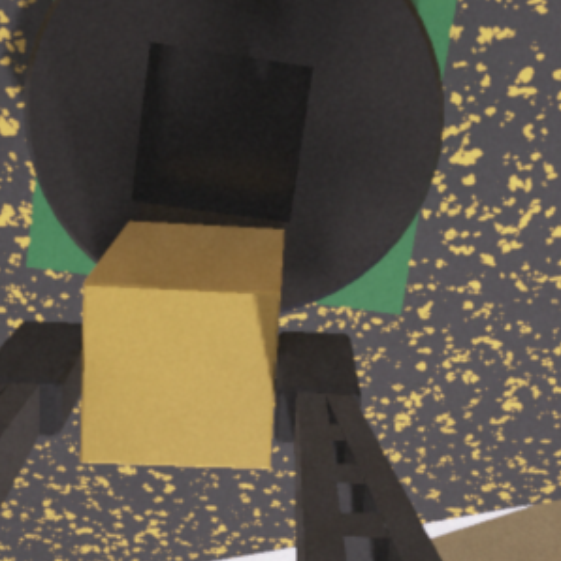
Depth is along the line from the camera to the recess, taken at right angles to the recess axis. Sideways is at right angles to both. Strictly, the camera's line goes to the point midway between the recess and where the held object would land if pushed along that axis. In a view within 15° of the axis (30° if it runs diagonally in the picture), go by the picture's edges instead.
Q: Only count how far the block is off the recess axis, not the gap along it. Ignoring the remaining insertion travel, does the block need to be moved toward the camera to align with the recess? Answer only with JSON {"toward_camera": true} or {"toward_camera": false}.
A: {"toward_camera": true}
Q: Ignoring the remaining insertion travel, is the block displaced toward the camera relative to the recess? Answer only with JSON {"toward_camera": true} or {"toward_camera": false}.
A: {"toward_camera": false}
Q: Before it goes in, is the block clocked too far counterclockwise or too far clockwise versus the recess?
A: counterclockwise
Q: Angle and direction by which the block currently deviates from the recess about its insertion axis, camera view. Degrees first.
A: 4.9° counterclockwise
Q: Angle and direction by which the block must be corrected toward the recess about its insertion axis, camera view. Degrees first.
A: 4.9° clockwise
